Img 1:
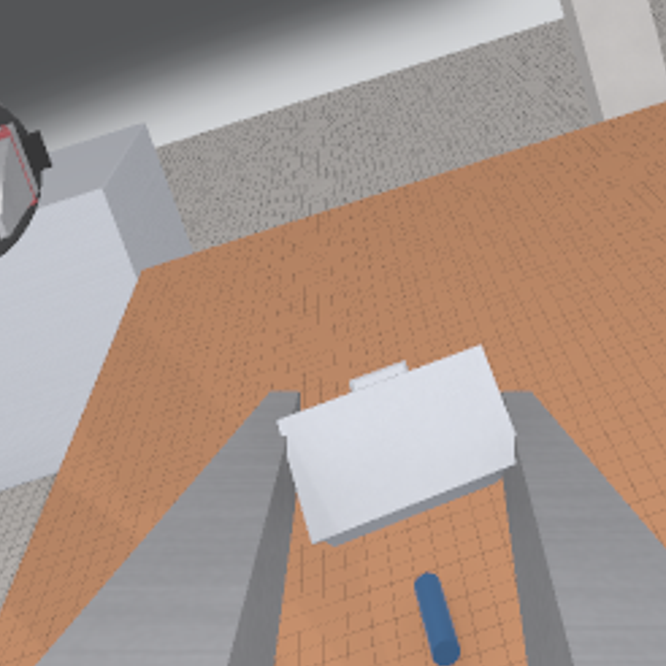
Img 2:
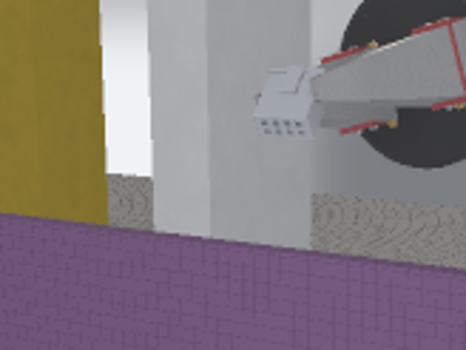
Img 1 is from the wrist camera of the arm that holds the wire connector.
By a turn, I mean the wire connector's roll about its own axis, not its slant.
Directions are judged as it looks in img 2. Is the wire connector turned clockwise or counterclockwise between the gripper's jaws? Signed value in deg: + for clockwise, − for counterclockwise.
19.7

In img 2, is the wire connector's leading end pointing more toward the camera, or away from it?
toward

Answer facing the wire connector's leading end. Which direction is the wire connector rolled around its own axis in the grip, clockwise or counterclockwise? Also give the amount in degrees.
clockwise, 19.7°
